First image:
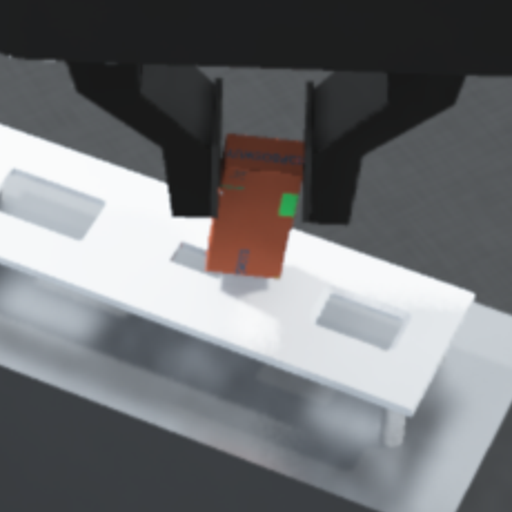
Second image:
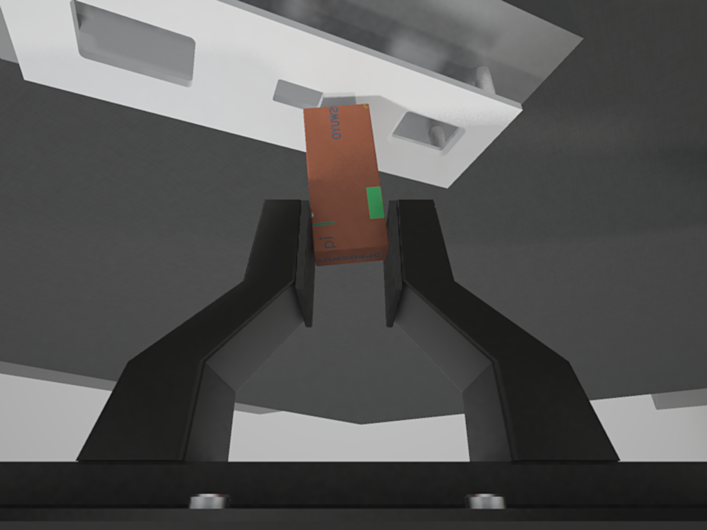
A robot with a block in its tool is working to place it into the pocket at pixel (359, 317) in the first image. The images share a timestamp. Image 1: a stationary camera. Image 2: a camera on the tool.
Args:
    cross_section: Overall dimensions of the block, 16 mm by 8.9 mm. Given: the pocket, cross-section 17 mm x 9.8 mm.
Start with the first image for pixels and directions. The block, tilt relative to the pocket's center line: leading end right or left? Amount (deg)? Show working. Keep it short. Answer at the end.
Leading end at (243, 258)
30 mm back along its center line: (260, 175)
If it were straight, that would be at (249, 160)
The difference has a component of 12.3 px right
At about 4.9 px/mm, that's 12.3 / 4.9 = 2.5 mm
Its back end leans asin(2.5 / 30) = 5° that way, so its leading end points left
So: 5° left

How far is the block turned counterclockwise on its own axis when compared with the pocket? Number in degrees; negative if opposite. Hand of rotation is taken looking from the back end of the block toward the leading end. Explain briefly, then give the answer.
Across its leading end, its midline runs from (206, 254) to (281, 262)
Matched to the pocket, that would run from (209, 243) to (278, 274)
So it's rolled about 22° counterclockwise
So: 22

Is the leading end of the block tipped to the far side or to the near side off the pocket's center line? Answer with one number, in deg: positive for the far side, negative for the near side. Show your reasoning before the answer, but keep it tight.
If it were straight, the block would be seen about 42° from end-on
It's seen about 35° from end-on
Its back end leans 42 - 35 = 7° to the near side, so its leading end points to the far side
So: 7

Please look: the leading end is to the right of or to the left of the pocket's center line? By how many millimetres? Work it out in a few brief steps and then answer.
Leading end at (243, 258), pocket at (359, 317)
Gap along the axis ≈ 4.4 mm
Pushed straight in, it lands at (243, 272)
Its miss has a component of 119.7 px left
Scale that way ≈ 4.77 px/mm
Offset = 119.7 / 4.77 = 25.1 mm
So: 25.1 mm left

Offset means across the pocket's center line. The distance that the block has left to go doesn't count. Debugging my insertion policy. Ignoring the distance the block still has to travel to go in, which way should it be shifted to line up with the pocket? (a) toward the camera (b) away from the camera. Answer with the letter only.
a

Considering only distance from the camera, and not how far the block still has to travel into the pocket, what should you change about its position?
Move it closer to the camera

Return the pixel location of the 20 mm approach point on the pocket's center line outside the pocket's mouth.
(365, 253)

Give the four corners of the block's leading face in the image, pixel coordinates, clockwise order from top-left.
(207, 237), (282, 245), (280, 279), (205, 271)

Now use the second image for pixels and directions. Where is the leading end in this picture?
(336, 117)

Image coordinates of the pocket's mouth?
(426, 135)

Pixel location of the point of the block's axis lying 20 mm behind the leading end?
(344, 187)

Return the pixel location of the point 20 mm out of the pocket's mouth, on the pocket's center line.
(434, 192)

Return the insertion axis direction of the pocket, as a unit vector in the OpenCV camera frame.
[-0.02, -0.88, 0.47]

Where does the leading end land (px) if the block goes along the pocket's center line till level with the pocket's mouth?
(336, 105)

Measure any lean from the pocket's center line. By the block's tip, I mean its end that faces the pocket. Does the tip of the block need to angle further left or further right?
Further right

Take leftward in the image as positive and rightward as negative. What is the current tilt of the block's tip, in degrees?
4°

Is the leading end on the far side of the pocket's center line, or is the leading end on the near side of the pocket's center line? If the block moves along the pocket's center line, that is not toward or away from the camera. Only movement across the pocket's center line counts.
near side
